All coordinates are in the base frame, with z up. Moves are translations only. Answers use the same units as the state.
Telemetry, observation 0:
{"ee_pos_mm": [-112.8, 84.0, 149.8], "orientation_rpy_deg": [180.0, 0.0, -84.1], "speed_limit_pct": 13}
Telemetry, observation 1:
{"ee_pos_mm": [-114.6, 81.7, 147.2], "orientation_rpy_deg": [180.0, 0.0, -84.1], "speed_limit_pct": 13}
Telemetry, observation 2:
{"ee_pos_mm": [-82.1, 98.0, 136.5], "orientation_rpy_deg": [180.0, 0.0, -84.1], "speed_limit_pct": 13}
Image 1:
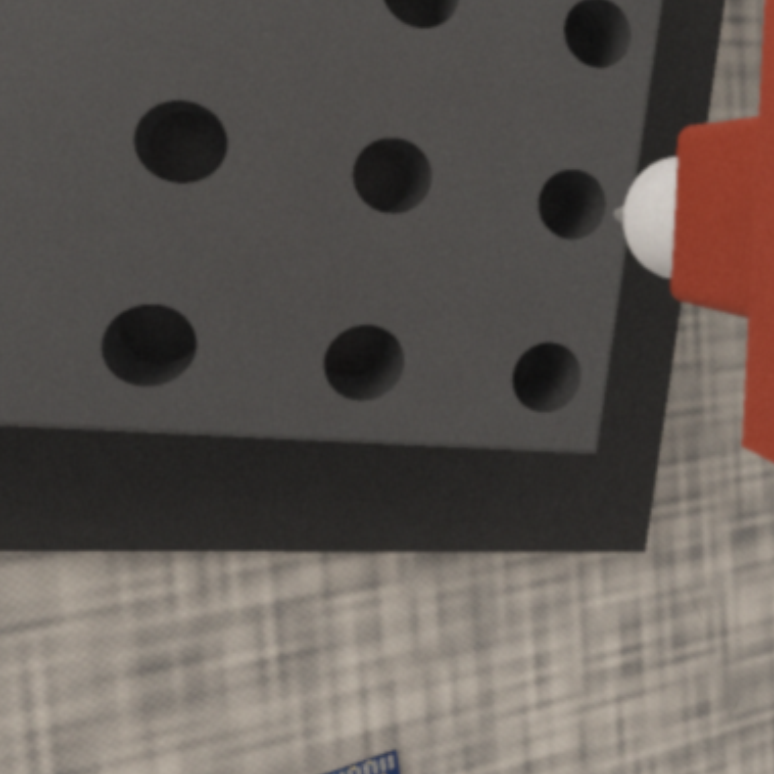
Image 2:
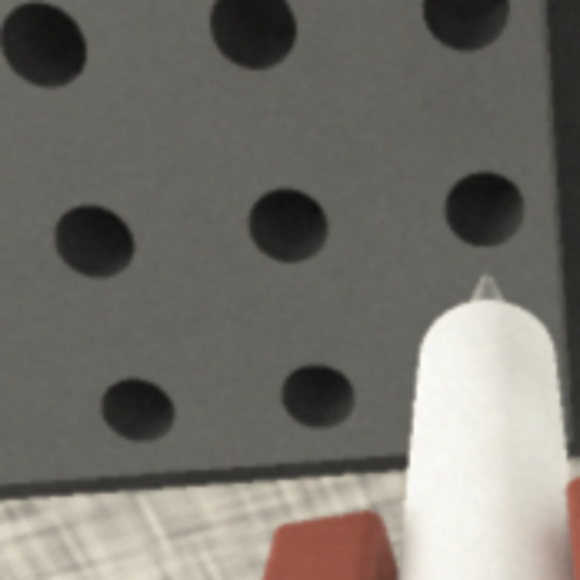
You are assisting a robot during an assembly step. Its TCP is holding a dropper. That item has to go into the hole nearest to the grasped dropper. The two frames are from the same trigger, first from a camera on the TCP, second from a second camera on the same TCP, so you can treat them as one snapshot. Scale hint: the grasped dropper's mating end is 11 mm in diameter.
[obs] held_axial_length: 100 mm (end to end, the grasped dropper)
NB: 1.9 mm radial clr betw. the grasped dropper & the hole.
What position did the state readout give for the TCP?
[-82.1, 98.0, 136.5]
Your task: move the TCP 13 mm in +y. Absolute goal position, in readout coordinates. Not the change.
[-82.1, 111.0, 136.5]
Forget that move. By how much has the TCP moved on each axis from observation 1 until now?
[32.5, 16.3, -10.7]
